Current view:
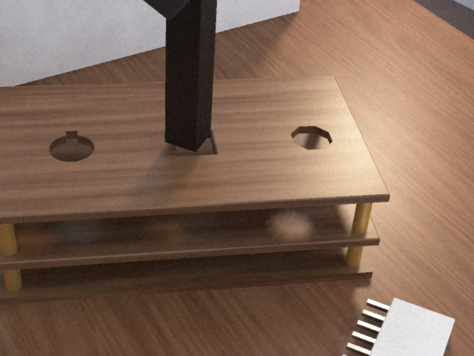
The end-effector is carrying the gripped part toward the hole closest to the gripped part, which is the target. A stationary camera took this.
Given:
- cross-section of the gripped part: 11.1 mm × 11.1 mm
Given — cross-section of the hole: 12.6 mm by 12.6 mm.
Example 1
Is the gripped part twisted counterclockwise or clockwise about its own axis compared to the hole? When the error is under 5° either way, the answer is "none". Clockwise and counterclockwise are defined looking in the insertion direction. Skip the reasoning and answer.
clockwise
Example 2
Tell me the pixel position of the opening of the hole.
(194, 142)
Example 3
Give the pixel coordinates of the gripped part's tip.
(187, 139)
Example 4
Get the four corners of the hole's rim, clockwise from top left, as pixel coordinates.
(173, 132), (210, 130), (216, 153), (177, 155)
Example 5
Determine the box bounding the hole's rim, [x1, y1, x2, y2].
[173, 130, 216, 155]
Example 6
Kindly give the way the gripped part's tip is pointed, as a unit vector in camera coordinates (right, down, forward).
[-0.06, 0.78, 0.62]
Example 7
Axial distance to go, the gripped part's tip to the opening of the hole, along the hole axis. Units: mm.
1.5 mm
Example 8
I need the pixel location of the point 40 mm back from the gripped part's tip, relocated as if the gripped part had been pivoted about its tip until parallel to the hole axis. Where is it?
(191, 29)
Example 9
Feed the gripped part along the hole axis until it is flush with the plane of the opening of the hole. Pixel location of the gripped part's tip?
(187, 142)
